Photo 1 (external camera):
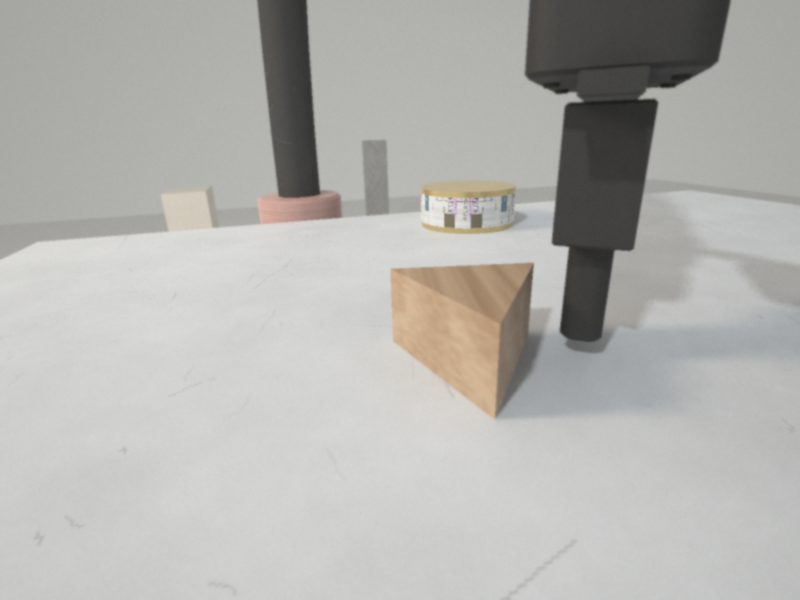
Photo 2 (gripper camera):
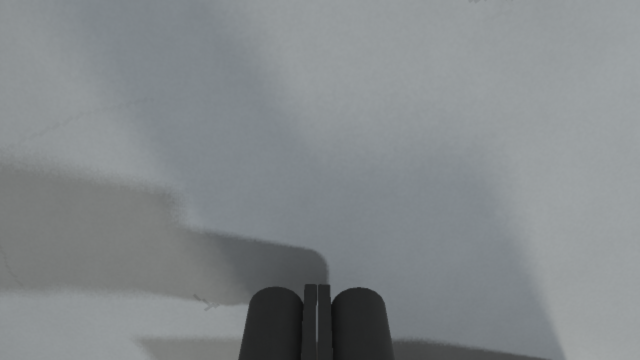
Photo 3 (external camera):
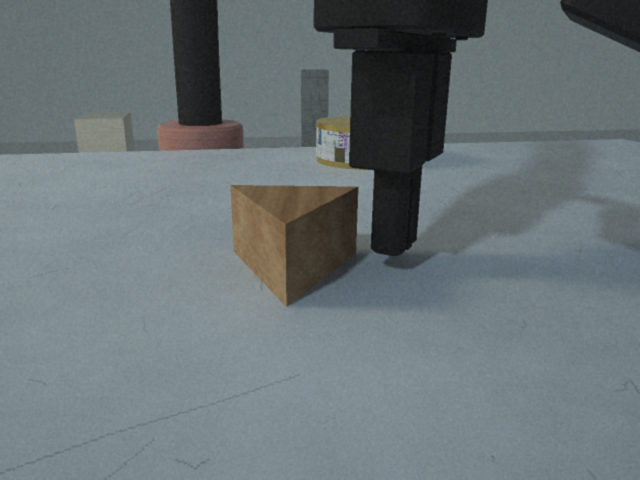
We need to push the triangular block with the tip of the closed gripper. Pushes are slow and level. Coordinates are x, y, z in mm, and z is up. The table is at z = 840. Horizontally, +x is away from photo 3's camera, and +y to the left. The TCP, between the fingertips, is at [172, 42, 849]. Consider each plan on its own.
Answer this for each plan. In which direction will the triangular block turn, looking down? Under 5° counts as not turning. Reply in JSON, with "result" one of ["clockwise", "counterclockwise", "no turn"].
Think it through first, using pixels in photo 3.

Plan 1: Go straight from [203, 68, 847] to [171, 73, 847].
Center of mass: [292, 232]
Path: [334, 228] to [323, 251]
Looking along the push, its line passes 13 mm left of the center of mass.
Pushing on the left turns it clockwise.
Answer: {"result": "clockwise"}

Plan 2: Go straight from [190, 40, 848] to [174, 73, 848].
Center of mass: [292, 232]
Path: [392, 235] to [324, 246]
Looking along the push, its line passes 1 mm left of the center of mass.
The fingertip meets that side 54° from head-on, so it slides along it, and the force ends up right of the center of mass.
That turns it counterclockwise.
Answer: {"result": "counterclockwise"}

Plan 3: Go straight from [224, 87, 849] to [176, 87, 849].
Center of mass: [292, 232]
Path: [298, 211] to [293, 241]
The line of the push goes through the center of mass.
That leaves almost no lever to turn it.
Answer: {"result": "no turn"}

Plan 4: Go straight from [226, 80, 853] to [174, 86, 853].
Center of mass: [292, 232]
Path: [310, 205] to [295, 236]
The line of the push goes through the center of mass.
That leaves almost no lever to turn it.
Answer: {"result": "no turn"}

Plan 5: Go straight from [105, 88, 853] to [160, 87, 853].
Center of mass: [292, 232]
Path: [281, 305] to [291, 247]
The line of the push goes through the center of mass.
That leaves almost no lever to turn it.
Answer: {"result": "no turn"}

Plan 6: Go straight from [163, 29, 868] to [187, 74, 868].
Center of mass: [292, 232]
Path: [430, 212] to [322, 197]
Looking along the push, its line passes 22 mm right of the center of mass.
Pushing on the right turns it counterclockwise.
Answer: {"result": "counterclockwise"}
